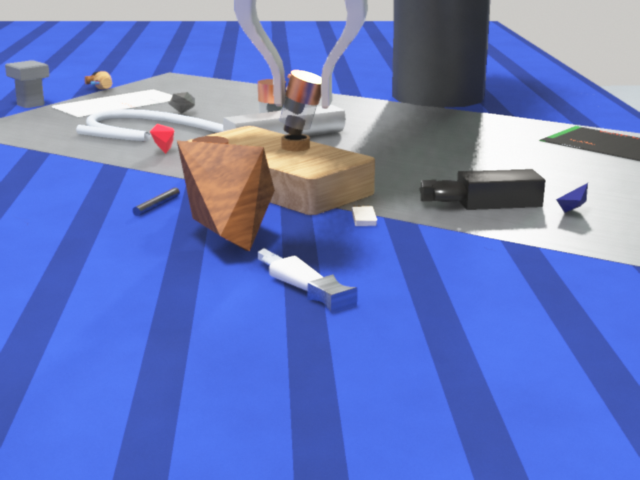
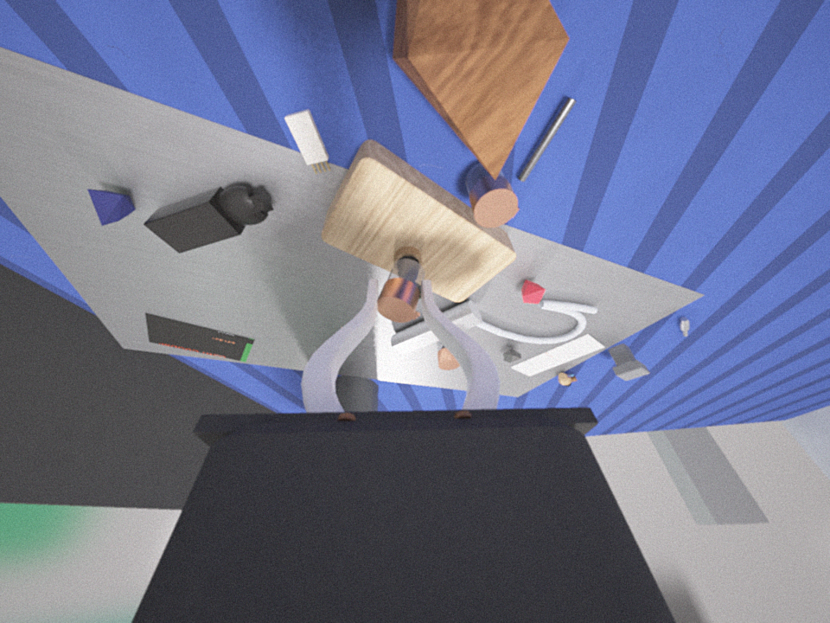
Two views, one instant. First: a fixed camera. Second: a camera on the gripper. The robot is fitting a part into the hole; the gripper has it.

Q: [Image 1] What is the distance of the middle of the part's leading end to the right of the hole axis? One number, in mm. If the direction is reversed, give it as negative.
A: -1.9
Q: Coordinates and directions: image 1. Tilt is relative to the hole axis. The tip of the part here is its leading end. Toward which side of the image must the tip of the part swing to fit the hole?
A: Right
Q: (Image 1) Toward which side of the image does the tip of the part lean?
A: Left
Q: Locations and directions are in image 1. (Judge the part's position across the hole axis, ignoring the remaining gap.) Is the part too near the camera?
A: Yes
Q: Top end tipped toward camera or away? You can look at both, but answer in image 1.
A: toward
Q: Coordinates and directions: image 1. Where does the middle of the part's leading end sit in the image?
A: [292, 131]
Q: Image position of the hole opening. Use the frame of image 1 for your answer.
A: [295, 137]
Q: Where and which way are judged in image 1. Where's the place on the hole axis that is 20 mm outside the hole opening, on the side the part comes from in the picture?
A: [295, 103]
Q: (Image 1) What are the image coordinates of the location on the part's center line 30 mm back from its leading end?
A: [306, 83]
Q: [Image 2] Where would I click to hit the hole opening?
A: [408, 264]
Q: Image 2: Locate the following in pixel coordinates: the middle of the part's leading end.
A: [410, 265]
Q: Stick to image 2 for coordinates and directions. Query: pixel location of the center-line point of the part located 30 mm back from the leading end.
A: [397, 304]
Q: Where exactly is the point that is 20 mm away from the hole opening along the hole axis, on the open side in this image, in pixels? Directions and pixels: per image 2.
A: [409, 289]
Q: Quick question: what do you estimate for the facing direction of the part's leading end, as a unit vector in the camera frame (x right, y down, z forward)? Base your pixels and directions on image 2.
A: [0.24, -0.76, 0.61]
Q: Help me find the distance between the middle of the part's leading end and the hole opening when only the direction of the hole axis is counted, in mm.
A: 3.7 mm
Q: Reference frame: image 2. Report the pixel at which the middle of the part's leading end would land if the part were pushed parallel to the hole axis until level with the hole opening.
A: [410, 261]
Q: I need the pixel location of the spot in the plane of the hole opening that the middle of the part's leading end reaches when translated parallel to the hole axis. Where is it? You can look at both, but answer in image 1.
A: [292, 138]
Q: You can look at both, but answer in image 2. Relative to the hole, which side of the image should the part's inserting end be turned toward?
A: Left
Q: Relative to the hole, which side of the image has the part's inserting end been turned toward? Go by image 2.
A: Right
